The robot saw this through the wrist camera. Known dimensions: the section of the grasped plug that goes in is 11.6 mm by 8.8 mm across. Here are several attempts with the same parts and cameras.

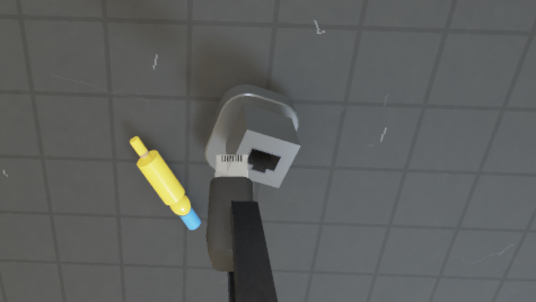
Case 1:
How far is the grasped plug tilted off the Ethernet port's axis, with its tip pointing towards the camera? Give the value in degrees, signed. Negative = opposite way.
7
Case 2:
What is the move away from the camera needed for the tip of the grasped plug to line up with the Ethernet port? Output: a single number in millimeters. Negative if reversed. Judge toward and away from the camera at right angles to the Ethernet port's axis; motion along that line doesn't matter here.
8
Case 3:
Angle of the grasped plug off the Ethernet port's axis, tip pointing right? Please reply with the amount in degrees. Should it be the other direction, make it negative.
4
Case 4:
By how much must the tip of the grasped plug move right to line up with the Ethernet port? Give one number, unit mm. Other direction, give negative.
12
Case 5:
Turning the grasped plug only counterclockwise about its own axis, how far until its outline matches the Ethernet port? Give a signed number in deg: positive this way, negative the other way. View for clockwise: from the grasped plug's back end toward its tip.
-24
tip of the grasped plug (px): (232,161)
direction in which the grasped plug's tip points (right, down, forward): [0.08, -0.57, 0.81]

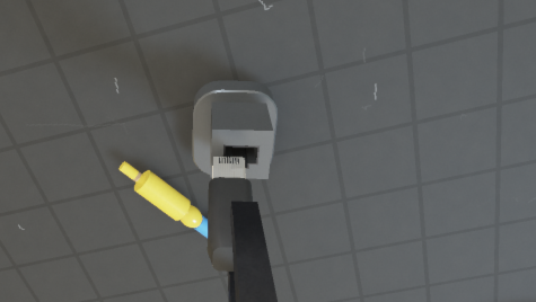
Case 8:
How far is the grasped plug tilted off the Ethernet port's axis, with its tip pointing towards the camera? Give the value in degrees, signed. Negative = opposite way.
5
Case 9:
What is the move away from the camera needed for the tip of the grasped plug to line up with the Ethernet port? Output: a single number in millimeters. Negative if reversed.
-2
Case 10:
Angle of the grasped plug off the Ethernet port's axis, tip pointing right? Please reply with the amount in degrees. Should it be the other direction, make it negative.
2
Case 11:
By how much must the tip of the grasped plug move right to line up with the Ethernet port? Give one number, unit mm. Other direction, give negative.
5
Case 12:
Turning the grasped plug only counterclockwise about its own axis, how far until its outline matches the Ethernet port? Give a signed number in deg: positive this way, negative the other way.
0
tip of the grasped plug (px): (228,163)
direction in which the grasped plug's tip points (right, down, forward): [0.03, -0.54, 0.84]

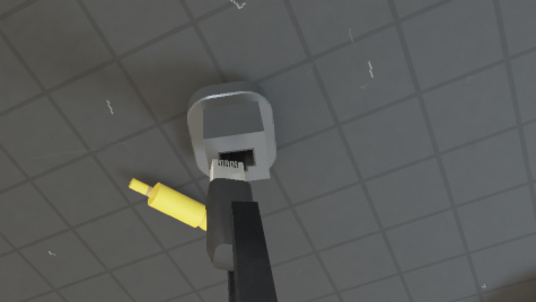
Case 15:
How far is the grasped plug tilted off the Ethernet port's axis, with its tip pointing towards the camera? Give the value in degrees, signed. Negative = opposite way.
0
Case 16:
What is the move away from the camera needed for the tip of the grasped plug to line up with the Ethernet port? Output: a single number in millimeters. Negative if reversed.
-3
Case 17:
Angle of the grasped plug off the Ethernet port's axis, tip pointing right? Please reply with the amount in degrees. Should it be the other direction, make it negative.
0
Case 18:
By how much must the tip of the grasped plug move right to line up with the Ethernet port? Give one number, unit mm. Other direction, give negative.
4
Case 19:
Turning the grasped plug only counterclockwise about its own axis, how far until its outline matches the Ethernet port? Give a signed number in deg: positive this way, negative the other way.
18
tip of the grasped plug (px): (226,167)
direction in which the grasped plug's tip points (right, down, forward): [0.01, -0.49, 0.87]
